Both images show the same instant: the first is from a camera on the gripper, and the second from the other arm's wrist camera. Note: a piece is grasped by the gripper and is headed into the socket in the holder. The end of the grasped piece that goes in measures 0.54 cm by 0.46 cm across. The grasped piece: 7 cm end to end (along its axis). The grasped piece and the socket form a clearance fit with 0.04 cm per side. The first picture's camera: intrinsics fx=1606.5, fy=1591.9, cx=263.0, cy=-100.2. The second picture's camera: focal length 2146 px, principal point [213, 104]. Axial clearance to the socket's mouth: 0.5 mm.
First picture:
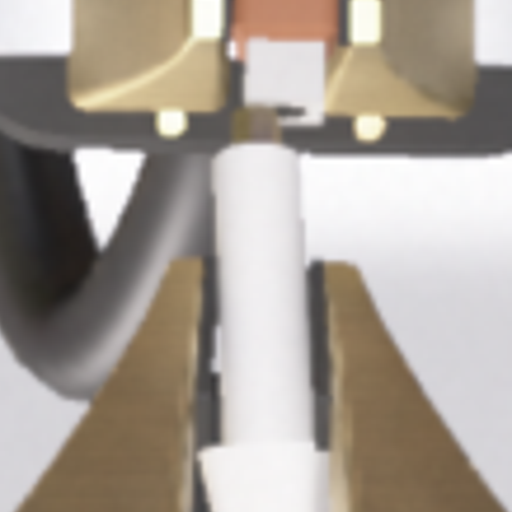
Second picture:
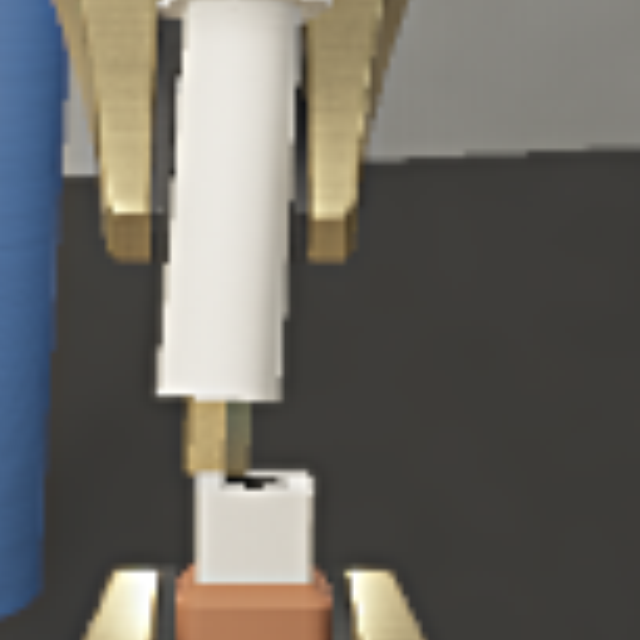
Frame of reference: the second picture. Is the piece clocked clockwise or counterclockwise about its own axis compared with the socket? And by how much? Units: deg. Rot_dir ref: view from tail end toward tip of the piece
Unclear from this view: probably between 7° counterclockwise and 49° counterclockwise. A closer look or another angle would help.
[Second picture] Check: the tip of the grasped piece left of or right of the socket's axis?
left
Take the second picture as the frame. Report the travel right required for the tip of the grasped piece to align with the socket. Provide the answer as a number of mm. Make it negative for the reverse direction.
3.1
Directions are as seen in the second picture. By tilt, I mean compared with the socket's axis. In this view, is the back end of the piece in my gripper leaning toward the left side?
No
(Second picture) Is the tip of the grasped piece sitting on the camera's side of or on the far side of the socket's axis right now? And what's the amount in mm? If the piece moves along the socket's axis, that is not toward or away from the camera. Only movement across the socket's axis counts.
far side, 1.1 mm
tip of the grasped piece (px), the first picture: [255, 113]
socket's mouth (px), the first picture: [283, 112]
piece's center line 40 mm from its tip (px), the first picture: [271, 498]
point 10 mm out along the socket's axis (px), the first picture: [282, 202]
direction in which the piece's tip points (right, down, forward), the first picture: [-0.04, -0.87, 0.50]
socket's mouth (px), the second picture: [253, 482]
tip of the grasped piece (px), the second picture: [213, 473]
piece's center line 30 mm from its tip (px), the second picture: [238, 86]
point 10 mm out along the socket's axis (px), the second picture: [254, 350]
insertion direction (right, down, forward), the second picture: [0.00, 1.00, -0.02]
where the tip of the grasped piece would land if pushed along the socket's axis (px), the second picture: [213, 480]
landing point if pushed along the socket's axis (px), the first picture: [255, 109]
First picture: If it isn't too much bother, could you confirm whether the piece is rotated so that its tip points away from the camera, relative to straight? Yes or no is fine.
Yes
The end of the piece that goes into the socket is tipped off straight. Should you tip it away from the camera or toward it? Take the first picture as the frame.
toward
